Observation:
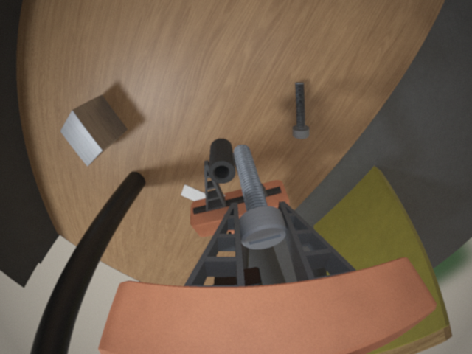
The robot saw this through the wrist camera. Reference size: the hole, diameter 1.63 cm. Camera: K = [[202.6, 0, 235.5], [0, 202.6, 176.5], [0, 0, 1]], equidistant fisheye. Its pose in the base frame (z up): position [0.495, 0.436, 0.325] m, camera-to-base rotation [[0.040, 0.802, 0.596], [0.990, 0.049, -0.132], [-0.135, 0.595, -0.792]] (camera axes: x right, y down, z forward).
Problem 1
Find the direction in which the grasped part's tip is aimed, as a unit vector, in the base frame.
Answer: [-0.12, -0.26, -0.96]

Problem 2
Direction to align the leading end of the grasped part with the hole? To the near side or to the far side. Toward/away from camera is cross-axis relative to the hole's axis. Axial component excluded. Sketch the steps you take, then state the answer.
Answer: Tip at x=241, y=150, hole at x=222, y=172
Gap along the axis ≈ 5.2 mm
Pushed straight in, it lands at x=241, y=148
Its miss has a component of 22.3 px to the near side
Scale that way ≈ 0.86 px/mm
Offset = 22.3 / 0.86 = 25.9 mm
=> far side

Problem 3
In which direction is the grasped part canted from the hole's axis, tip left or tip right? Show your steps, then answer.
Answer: Tip at x=241, y=150
50 mm back along its center line: x=251, y=188
If it were straight, that would be at x=248, y=181
The difference has a component of 3.0 px right
At about 1.31 px/mm, that's 3.0 / 1.31 = 2.3 mm
Its rear end leans asin(2.3 / 50) = 3° that way, so its tip points left
=> left

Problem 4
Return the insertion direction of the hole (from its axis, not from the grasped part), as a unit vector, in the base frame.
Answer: [0.04, -0.21, -0.98]

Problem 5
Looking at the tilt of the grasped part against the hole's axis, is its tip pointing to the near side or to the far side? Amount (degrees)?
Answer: near side, 9 degrees

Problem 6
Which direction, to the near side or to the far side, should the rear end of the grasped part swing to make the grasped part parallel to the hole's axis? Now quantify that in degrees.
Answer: near side, 9 degrees

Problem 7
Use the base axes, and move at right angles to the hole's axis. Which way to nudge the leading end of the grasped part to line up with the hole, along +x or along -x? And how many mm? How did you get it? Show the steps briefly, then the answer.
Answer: Move right ≈ -22.0 mm, along [-0.05, 0.98, -0.22]
Move to the far side ≈ 25.9 mm, along [1.00, 0.05, 0.02]
x: -22.0 × -0.05 + 25.9 × 1.0 = 27.0 mm
=> +x, 27.0 mm

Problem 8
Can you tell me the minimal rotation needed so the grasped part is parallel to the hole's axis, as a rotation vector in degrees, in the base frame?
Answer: [3, -9, 2]
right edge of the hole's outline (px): x=229, y=172
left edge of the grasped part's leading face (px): x=234, y=151
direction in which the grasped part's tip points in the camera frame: [-0.14, -0.68, 0.72]
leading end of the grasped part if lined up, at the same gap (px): x=222, y=175
